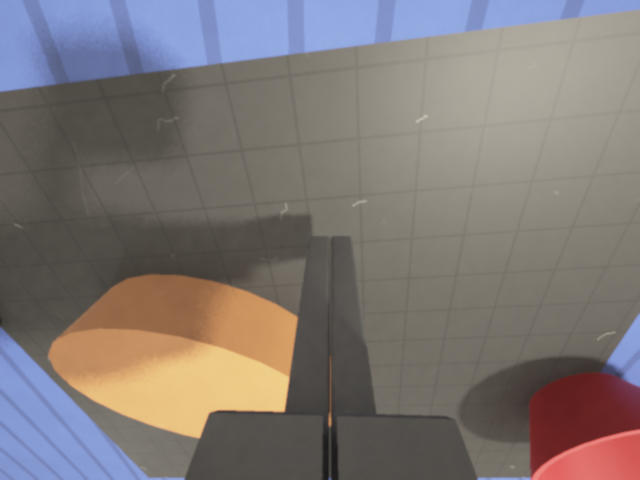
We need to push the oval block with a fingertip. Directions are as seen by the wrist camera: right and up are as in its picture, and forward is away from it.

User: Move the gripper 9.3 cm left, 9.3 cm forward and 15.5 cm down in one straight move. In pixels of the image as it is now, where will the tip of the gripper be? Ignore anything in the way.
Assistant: [202, 456]

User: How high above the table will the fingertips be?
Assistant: 2.6 cm

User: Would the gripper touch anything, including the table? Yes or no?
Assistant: Yes
